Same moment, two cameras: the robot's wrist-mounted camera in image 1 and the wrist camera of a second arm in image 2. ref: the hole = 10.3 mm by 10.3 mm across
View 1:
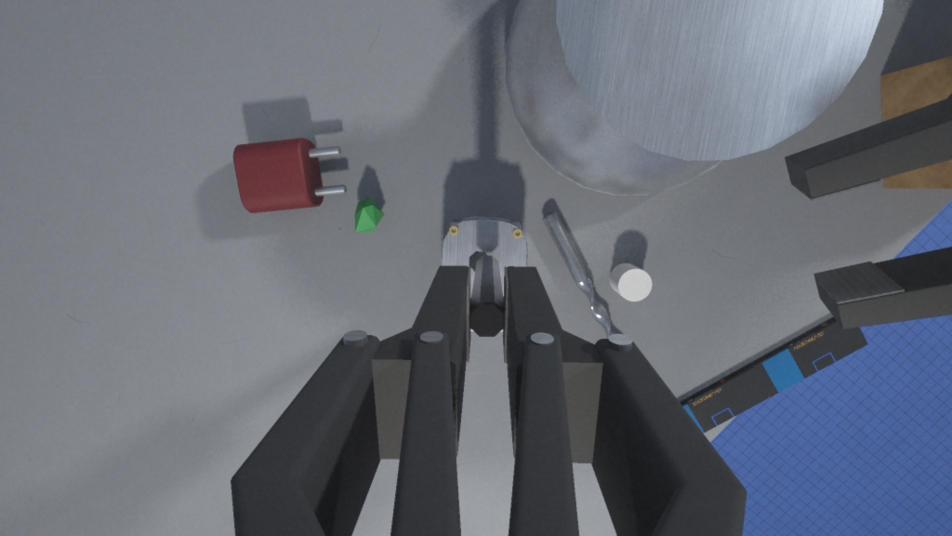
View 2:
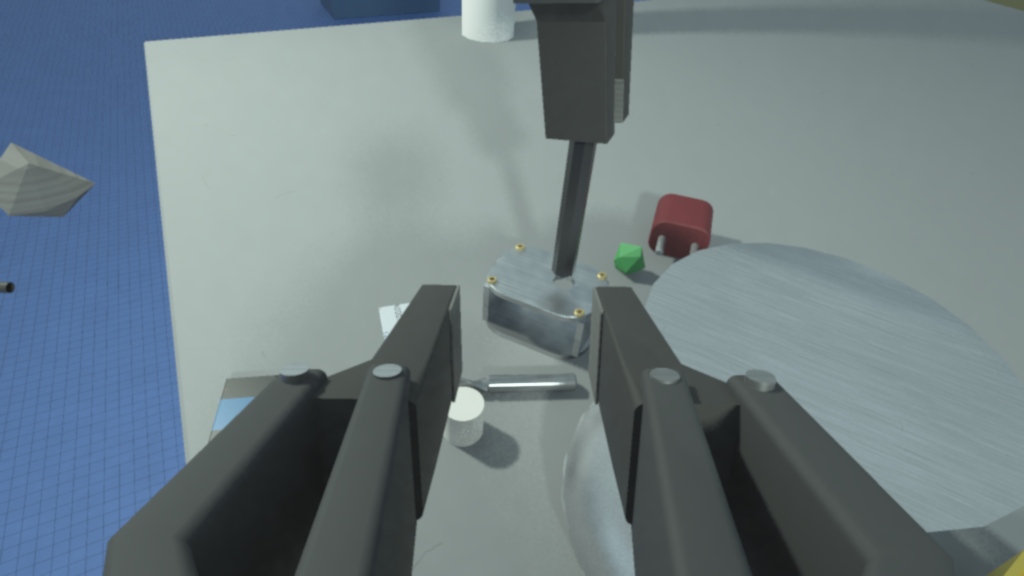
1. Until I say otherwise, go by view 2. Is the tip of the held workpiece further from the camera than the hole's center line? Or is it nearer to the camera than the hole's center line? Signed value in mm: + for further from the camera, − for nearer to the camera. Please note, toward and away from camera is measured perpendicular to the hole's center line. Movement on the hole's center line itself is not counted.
-4
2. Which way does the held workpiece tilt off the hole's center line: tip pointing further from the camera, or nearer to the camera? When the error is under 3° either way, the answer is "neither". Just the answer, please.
neither
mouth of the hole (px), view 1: (479, 262)
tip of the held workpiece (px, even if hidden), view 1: (487, 265)
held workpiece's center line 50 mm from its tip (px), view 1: (487, 289)
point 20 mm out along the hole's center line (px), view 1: (478, 269)
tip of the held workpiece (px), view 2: (563, 271)
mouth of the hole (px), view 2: (563, 281)
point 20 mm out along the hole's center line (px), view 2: (569, 248)
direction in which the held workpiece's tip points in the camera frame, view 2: [-0.06, 0.75, 0.65]
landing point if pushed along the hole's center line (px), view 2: (560, 286)
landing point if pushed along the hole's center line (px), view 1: (487, 262)
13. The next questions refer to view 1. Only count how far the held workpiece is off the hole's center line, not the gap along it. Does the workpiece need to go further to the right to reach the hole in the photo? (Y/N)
N
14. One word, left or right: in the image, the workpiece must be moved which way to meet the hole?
left
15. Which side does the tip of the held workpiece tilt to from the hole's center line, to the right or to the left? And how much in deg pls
0°
